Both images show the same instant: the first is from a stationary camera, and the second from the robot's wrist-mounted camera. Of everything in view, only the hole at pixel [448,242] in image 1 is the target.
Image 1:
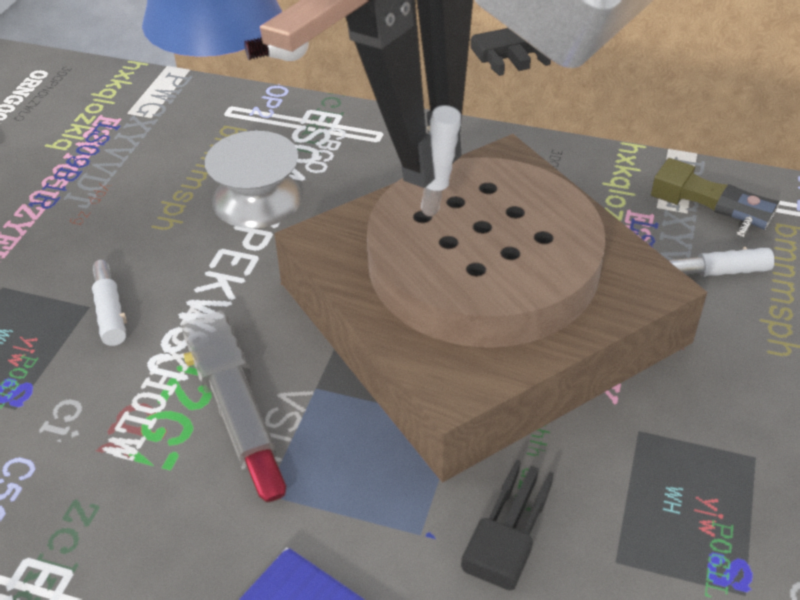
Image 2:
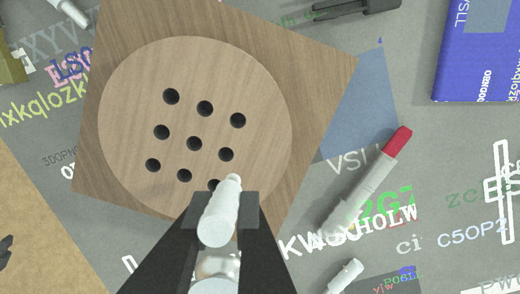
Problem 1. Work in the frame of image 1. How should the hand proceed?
Swing the gripped part's tail end 7° to the left and 4° away from the viewer, pivoting on its tip. Shift the gripped part 7.8 mm to the right and 1.1 mm away from the viewer. Then push it straight in.
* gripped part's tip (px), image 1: (429, 211)
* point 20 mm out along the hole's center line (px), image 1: (449, 204)
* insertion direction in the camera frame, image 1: [0.01, 0.70, 0.71]
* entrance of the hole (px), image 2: (225, 154)
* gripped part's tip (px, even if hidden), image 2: (233, 179)
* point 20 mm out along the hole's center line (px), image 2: (220, 170)
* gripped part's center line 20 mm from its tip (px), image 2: (227, 195)
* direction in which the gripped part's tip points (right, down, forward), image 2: [0.02, -0.19, 0.98]
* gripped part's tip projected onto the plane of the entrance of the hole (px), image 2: (236, 164)
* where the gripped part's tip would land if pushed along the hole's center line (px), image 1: (429, 244)
